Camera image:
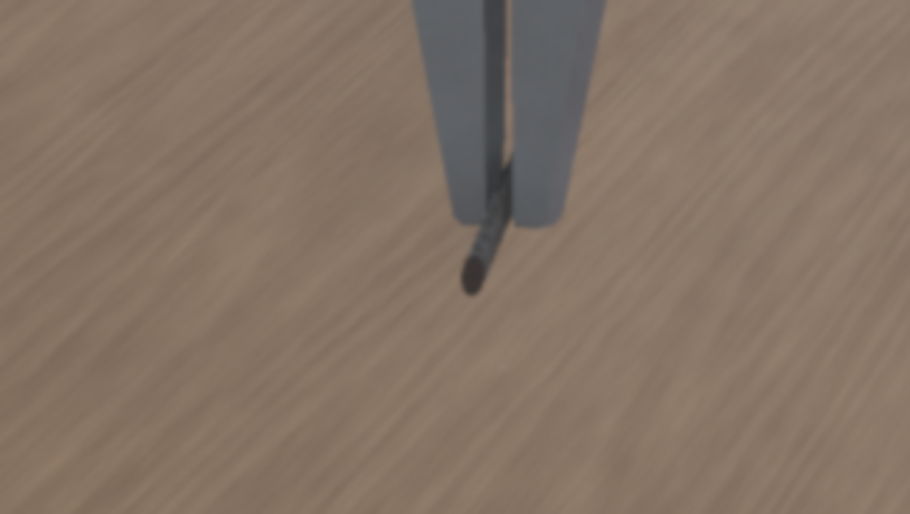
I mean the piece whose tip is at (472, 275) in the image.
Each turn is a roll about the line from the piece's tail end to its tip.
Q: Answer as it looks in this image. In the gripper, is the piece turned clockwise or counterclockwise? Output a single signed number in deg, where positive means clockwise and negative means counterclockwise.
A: 18
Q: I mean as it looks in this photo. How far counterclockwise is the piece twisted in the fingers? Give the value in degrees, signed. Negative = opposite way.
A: -18
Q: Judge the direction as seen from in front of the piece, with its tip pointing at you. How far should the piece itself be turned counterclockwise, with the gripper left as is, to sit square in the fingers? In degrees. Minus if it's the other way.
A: 18
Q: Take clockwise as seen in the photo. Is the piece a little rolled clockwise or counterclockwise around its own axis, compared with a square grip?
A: clockwise
